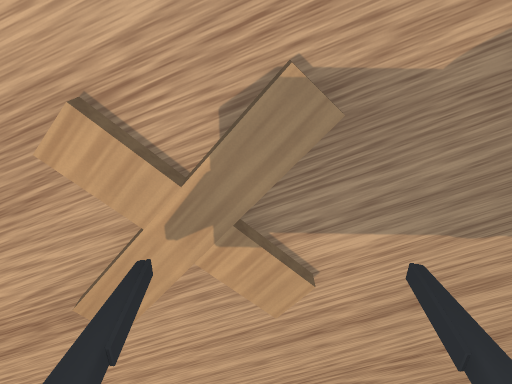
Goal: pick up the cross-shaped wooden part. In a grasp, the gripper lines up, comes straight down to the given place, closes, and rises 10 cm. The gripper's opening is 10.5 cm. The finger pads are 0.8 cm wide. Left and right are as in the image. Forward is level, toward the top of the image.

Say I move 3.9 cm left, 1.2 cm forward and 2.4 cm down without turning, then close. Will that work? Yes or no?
Yes

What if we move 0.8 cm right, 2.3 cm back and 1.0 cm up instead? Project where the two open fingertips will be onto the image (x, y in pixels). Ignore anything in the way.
[173, 327] and [425, 331]

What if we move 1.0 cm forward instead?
[149, 247] and [411, 251]
